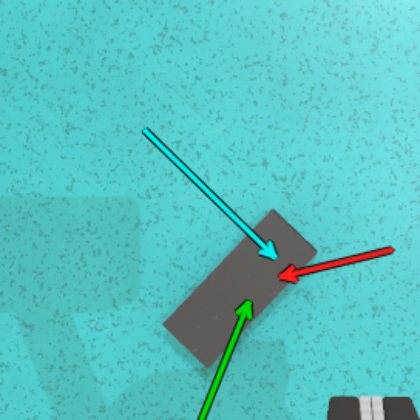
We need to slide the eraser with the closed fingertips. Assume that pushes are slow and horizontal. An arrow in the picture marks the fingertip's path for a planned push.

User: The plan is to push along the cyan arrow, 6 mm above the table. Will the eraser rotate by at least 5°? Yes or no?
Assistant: Yes
